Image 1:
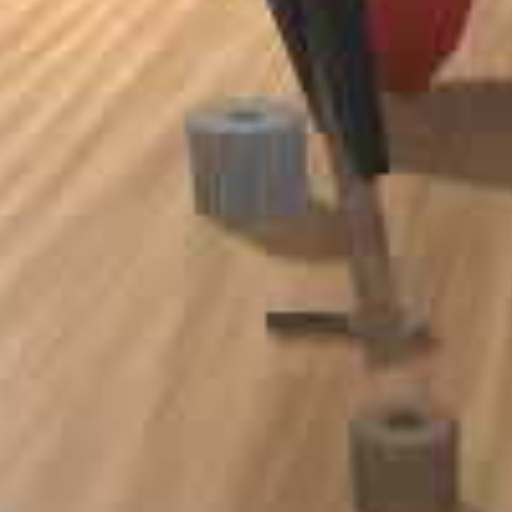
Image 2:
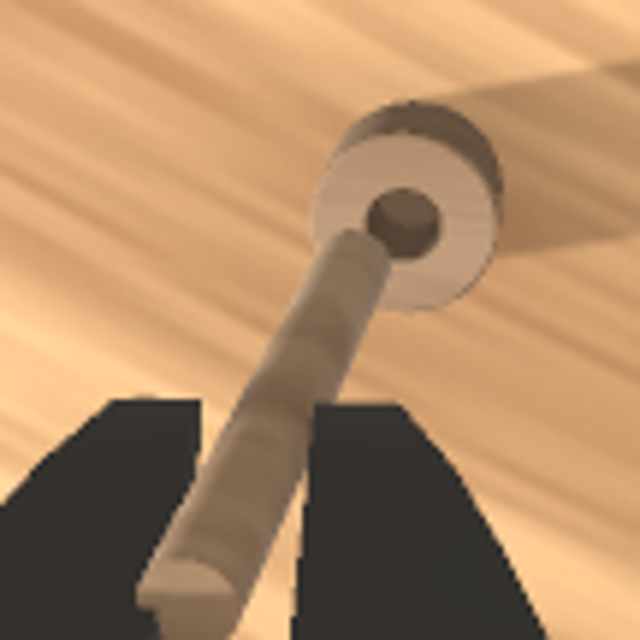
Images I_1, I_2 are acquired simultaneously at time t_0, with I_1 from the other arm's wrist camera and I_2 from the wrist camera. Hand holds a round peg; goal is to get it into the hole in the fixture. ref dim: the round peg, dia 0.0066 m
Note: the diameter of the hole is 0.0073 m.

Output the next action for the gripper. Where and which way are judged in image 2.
Tilt the round peg's back end 2.7 deg right and 7.1 deg to the near side, pivoting on its tip. Shift the round peg 3.2 mm right and 2.2 mm to the near side. Then push it straight in.
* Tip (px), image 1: [386, 360]
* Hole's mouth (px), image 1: [403, 420]
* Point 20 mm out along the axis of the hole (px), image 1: [399, 305]
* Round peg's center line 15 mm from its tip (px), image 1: [371, 271]
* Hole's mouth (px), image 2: [403, 225]
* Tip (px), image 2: [354, 263]
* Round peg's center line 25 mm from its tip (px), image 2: [295, 384]
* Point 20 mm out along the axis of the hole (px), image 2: [385, 288]
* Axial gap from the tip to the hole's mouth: 9.3 mm
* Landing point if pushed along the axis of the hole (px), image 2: [363, 236]
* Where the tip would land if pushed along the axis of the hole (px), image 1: [388, 412]
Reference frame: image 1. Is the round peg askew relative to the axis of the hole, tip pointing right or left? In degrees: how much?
7.2 deg right
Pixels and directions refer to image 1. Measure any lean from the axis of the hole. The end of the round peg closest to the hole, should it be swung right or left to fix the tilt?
It should be swung left.
